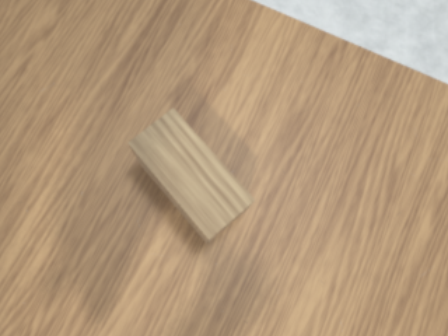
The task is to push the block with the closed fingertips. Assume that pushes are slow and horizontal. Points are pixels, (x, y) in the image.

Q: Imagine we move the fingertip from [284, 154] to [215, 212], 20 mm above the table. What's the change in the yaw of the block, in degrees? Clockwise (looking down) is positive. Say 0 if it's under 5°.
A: 39
